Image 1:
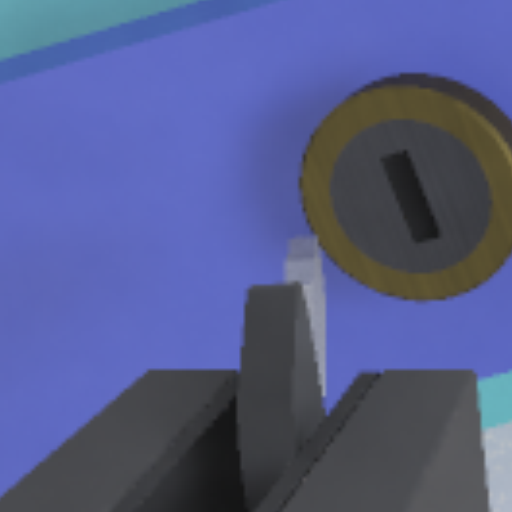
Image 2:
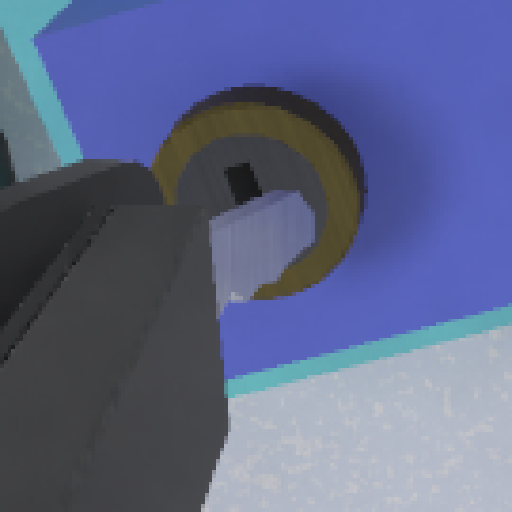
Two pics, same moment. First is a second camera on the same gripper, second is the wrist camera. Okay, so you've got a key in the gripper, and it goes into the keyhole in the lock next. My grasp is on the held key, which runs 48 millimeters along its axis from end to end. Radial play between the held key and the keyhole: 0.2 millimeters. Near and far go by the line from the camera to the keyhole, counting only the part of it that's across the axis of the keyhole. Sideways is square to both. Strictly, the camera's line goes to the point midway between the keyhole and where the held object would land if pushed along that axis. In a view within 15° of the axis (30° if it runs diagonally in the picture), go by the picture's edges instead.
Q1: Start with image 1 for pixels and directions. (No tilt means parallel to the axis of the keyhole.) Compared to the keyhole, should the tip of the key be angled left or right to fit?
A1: Right.

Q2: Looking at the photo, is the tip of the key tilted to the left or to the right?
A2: To the left.

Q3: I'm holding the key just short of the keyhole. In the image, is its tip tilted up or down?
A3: Up

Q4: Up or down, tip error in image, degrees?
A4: Up 9°

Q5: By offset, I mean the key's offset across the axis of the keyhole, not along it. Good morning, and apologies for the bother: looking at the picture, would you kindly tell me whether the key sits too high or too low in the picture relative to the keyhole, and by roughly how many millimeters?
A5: Too low, by 1.7 mm

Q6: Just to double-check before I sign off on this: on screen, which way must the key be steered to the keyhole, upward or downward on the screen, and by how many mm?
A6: Upward, 1.7 mm

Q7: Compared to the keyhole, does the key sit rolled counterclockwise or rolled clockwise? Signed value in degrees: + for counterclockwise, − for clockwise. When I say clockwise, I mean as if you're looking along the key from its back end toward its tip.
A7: -16

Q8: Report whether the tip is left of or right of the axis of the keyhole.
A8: left

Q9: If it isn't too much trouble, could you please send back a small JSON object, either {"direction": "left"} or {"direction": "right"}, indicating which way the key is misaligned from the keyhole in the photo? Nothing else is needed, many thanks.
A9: {"direction": "left"}
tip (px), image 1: (305, 249)
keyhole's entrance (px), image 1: (411, 197)
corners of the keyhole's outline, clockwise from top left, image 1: (379, 157), (407, 149), (442, 236), (414, 244)
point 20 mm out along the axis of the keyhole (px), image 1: (342, 272)
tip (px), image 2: (303, 226)
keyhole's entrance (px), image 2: (252, 205)
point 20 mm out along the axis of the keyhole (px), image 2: (202, 299)
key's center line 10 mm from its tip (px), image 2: (248, 255)
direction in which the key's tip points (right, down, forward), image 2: [0.26, -0.23, 0.94]
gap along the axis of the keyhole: 9.1 mm
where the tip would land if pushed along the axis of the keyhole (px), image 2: (321, 187)
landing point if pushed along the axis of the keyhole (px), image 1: (338, 216)

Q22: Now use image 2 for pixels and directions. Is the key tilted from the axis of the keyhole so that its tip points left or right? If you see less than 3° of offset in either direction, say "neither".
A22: right

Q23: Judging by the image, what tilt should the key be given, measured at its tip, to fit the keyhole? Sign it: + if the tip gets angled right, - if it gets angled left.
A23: -17°

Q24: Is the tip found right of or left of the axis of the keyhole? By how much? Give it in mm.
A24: 4.7 mm right

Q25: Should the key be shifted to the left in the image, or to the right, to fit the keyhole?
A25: It should be shifted to the left.
